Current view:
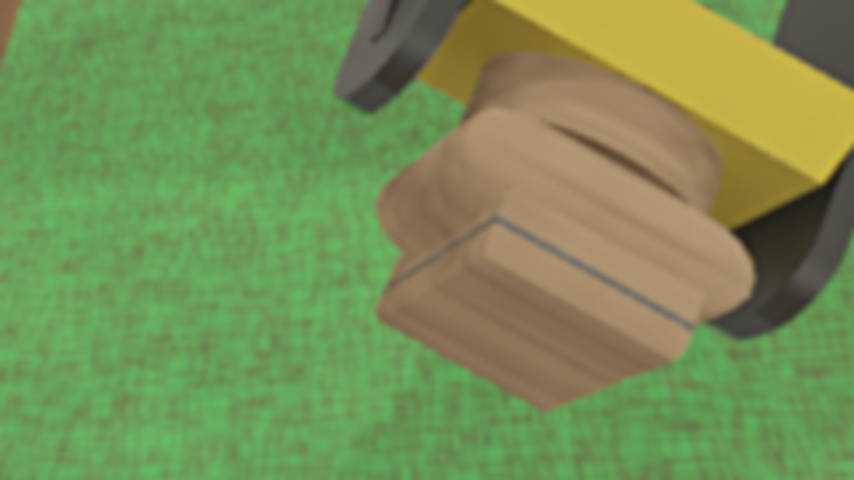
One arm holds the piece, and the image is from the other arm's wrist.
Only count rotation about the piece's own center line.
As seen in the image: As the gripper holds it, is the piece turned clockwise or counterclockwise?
counterclockwise

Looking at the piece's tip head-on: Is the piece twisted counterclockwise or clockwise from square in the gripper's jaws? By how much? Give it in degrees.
3 degrees counterclockwise

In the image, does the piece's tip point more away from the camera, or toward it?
toward
